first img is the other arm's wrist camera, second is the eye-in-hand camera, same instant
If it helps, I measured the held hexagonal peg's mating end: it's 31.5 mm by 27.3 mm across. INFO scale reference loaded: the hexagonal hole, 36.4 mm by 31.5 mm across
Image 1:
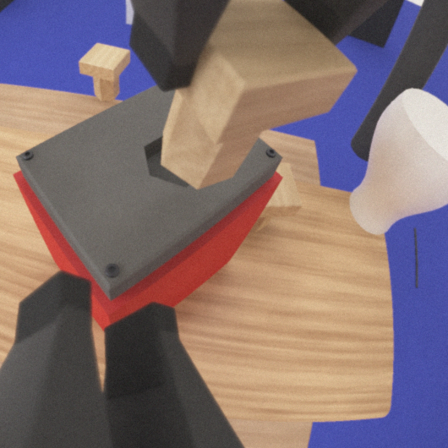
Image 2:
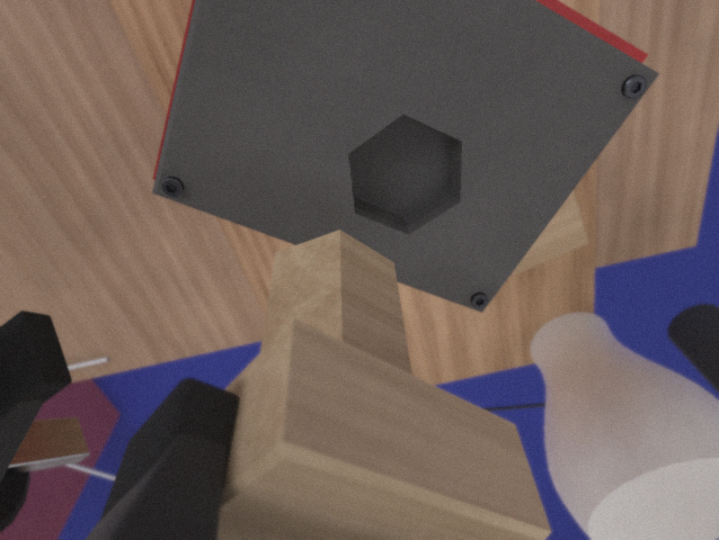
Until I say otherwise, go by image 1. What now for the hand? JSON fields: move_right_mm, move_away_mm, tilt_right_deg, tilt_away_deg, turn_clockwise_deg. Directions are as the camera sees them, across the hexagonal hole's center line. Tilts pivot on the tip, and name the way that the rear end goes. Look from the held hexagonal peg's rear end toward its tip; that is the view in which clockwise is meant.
{"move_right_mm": -7.8, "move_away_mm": 23.7, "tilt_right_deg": -8, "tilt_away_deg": 1, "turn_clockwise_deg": -14}
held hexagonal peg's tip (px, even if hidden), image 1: (196, 155)
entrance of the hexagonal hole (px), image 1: (177, 157)
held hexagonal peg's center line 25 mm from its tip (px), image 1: (217, 109)
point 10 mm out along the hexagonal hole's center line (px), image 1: (180, 144)
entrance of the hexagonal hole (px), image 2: (406, 178)
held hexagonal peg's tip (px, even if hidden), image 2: (332, 279)
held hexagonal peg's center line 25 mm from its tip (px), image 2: (332, 362)
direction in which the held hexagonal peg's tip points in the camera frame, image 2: [-0.05, -0.65, 0.76]
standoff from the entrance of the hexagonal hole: 31.5 mm
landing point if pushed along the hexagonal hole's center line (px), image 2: (333, 221)
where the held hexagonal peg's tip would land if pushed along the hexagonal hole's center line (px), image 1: (185, 200)
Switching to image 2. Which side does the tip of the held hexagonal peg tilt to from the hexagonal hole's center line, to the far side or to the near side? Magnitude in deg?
7.7° to the near side
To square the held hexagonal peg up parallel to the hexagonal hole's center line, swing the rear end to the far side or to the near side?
near side
